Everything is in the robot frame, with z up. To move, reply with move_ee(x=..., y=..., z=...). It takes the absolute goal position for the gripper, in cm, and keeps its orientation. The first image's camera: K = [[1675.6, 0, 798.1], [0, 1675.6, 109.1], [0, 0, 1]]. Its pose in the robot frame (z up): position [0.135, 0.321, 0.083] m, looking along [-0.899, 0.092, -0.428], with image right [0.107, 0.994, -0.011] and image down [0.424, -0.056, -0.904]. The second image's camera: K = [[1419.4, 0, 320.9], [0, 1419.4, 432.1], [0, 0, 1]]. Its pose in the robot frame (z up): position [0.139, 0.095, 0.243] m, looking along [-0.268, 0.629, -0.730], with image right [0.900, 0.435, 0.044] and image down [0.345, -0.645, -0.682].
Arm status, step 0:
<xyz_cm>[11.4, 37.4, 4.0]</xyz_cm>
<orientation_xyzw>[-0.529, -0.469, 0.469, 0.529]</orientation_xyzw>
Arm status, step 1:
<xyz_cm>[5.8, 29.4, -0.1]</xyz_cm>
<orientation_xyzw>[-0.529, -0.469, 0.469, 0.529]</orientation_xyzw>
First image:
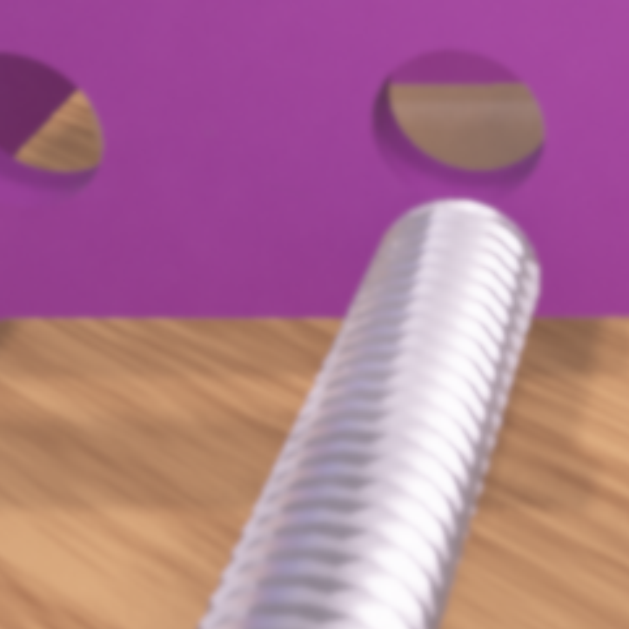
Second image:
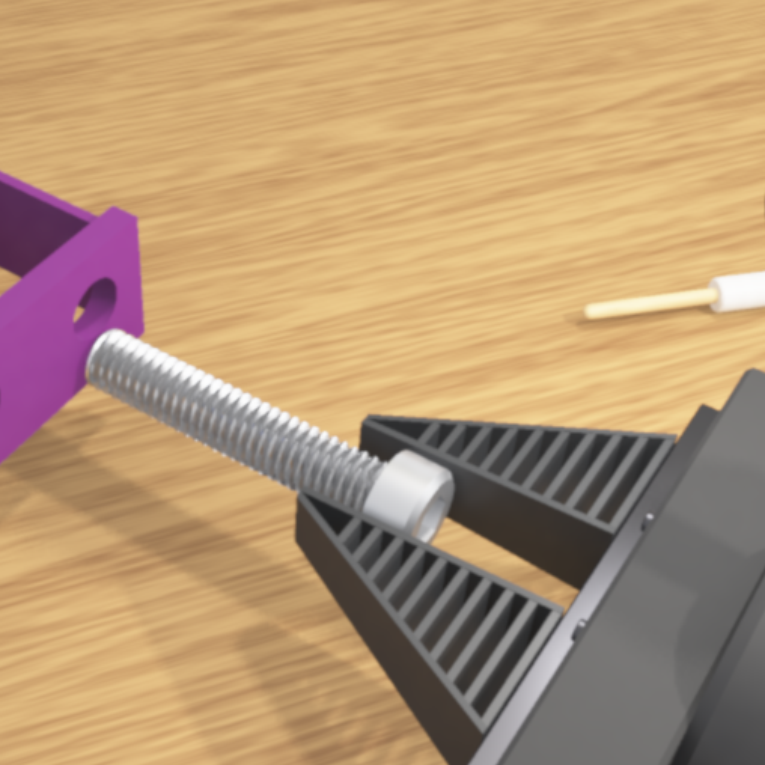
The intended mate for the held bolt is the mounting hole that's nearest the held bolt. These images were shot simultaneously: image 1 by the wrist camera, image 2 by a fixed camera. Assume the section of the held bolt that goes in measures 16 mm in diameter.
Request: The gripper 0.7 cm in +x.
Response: move_ee(x=6.5, y=29.4, z=-0.1)
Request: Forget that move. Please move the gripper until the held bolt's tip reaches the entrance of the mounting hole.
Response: move_ee(x=5.6, y=29.5, z=1.3)
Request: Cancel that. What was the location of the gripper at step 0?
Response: [11.4, 37.4, 4.0]
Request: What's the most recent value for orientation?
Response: [-0.529, -0.469, 0.469, 0.529]
